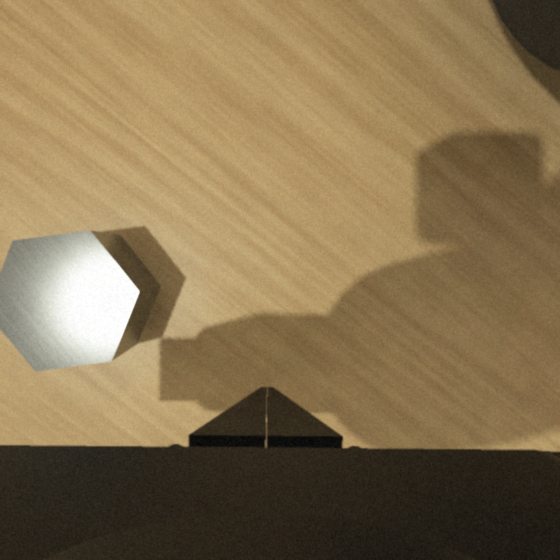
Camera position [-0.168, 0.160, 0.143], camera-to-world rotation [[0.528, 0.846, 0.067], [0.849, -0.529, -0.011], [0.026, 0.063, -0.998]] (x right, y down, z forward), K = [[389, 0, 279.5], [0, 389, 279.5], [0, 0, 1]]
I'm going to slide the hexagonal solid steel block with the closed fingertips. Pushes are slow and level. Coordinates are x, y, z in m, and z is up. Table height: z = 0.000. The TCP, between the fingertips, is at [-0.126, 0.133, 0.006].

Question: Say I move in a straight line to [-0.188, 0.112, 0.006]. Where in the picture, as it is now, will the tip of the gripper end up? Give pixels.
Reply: [123, 278]

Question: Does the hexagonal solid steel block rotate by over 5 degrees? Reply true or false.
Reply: true
